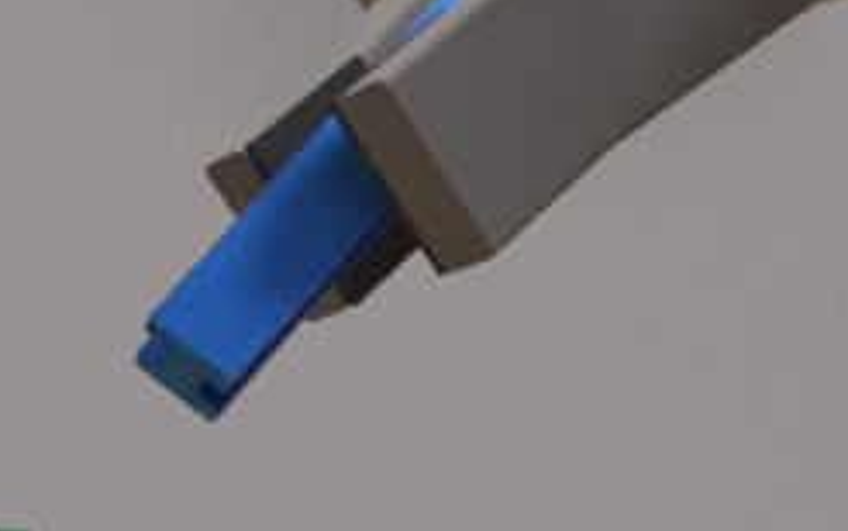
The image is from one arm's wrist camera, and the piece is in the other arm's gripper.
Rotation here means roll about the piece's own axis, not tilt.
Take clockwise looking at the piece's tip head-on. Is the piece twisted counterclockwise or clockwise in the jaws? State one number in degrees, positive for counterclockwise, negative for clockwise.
26

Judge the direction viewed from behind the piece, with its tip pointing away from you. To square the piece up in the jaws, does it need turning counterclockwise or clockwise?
counterclockwise

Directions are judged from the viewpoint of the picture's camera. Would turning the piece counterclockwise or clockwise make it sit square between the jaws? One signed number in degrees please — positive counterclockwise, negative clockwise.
-26
